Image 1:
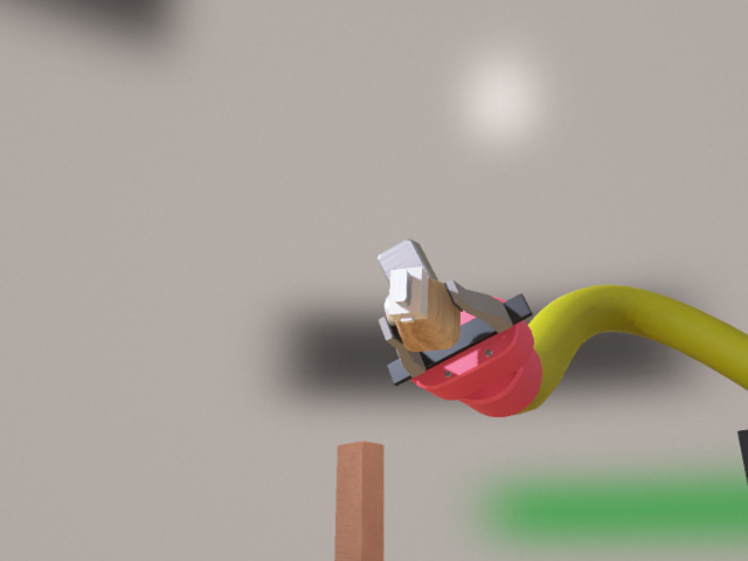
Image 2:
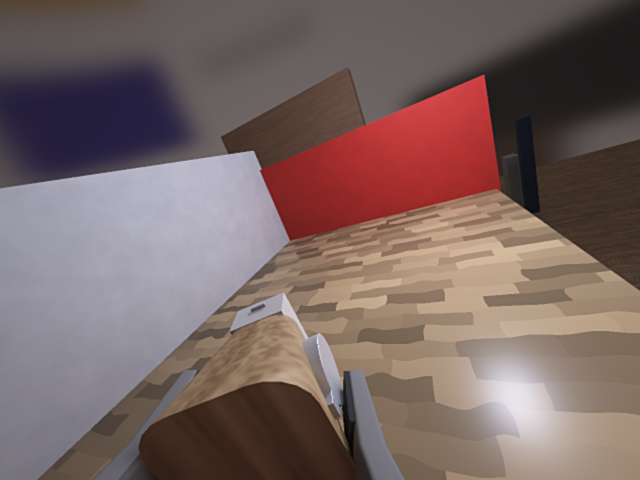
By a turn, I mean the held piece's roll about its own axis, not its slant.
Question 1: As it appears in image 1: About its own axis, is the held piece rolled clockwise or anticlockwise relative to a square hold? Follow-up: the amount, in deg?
Clockwise, 22.6°

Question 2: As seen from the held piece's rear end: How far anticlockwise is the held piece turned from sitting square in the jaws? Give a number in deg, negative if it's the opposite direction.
22.6

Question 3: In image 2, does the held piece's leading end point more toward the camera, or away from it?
Away
